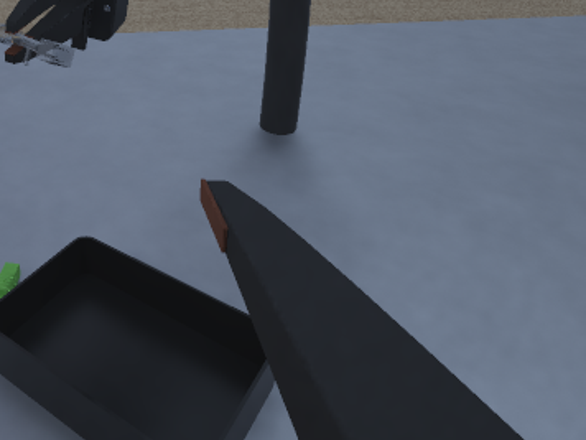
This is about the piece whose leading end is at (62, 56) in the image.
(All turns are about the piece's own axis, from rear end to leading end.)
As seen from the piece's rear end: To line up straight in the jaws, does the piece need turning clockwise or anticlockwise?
Clockwise
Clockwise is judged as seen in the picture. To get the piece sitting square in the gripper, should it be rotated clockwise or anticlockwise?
Anticlockwise
